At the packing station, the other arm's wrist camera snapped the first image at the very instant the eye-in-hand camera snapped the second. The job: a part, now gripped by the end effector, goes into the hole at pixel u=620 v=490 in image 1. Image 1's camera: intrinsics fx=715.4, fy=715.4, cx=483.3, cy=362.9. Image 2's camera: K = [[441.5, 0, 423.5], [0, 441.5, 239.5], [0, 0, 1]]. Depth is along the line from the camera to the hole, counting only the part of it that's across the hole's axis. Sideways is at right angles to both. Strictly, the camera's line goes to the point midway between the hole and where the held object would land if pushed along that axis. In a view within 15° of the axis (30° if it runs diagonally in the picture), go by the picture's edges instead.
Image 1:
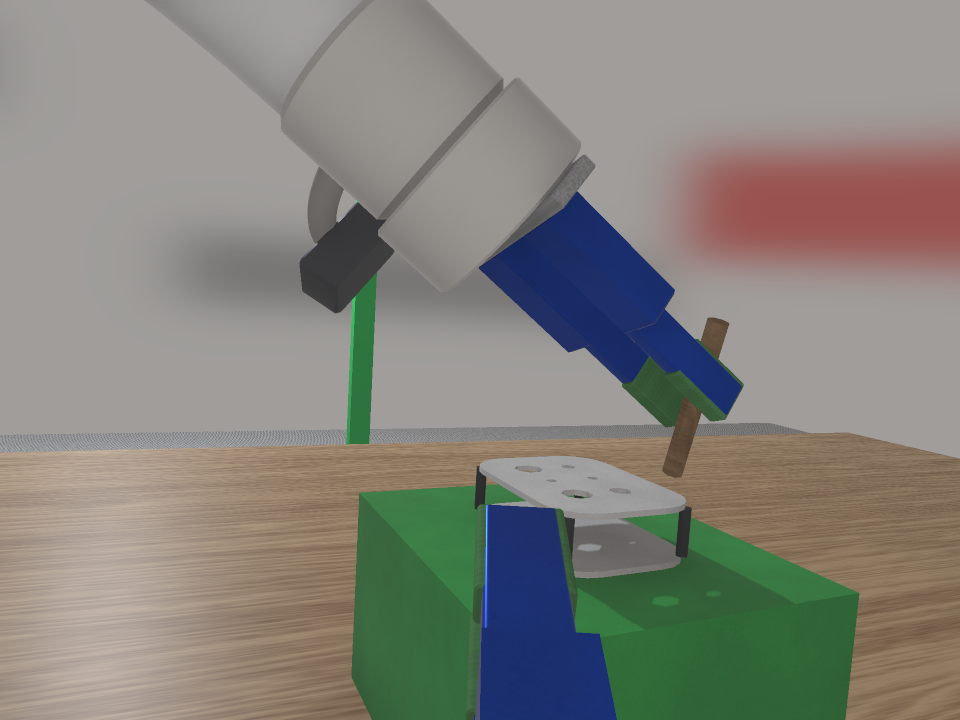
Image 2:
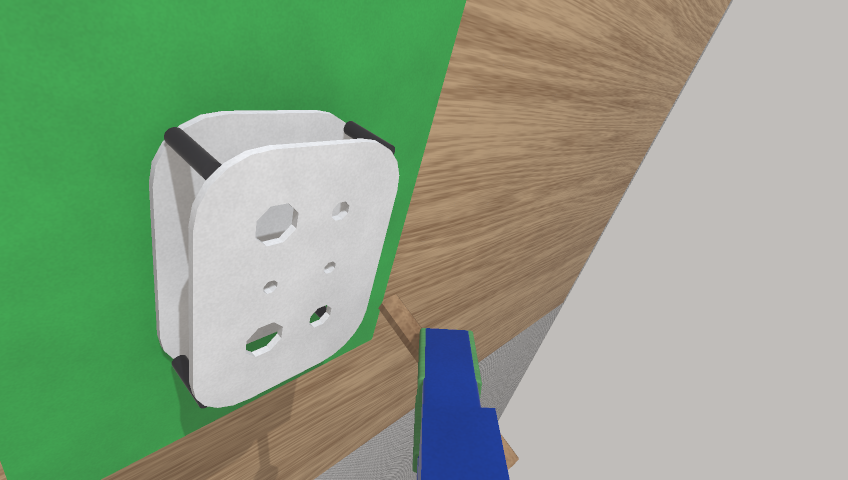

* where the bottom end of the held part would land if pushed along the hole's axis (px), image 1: (670, 487)
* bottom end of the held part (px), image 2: (388, 301)
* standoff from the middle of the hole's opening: 7 mm
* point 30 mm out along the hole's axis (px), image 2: (376, 372)
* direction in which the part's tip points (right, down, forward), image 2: [-0.60, -0.73, 0.33]
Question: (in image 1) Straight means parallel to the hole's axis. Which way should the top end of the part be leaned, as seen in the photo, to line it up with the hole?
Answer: Left
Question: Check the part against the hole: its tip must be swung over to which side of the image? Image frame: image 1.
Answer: Right
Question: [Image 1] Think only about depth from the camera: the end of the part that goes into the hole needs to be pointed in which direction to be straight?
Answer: Toward the camera
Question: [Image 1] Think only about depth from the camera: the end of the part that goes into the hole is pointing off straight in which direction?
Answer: Away from the camera
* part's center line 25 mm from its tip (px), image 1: (687, 421)
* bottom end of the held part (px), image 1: (672, 472)
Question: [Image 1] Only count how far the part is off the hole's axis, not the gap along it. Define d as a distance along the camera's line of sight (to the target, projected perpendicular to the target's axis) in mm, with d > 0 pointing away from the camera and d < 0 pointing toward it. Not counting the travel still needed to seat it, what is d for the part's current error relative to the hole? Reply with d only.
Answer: 17
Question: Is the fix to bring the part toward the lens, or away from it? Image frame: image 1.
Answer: Toward the lens, 17 mm.
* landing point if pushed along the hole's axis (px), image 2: (376, 292)
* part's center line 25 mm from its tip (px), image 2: (426, 354)
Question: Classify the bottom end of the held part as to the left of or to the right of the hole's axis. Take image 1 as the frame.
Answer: right
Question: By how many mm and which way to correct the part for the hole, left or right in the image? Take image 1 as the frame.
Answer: 21 mm left
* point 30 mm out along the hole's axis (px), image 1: (625, 421)
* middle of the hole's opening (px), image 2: (320, 316)
